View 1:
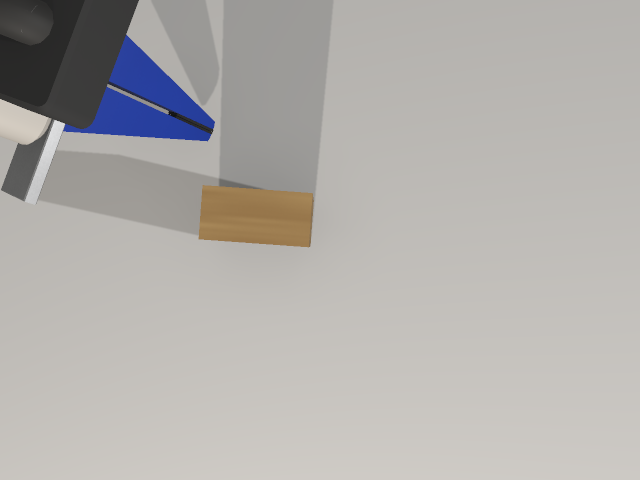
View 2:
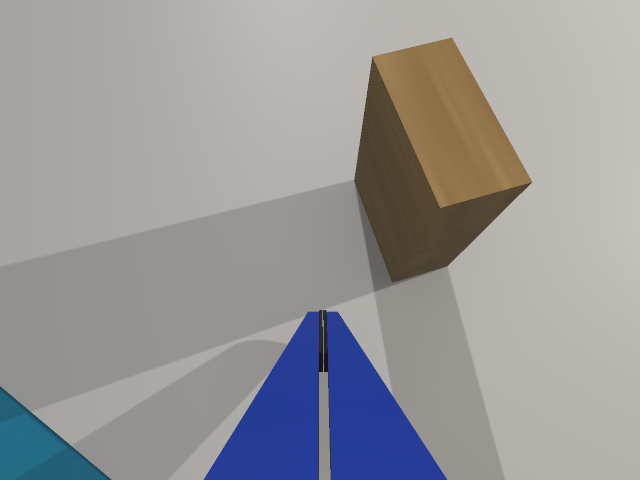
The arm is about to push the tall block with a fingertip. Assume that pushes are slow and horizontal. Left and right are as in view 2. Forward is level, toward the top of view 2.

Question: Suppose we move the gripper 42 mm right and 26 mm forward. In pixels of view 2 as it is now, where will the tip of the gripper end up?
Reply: [434, 248]

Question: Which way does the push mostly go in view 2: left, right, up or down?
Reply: right

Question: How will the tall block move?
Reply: It slides, and turns counterclockwise by about 35° (seen from above).

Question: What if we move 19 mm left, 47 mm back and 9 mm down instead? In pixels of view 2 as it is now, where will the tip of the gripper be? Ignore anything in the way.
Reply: [264, 465]
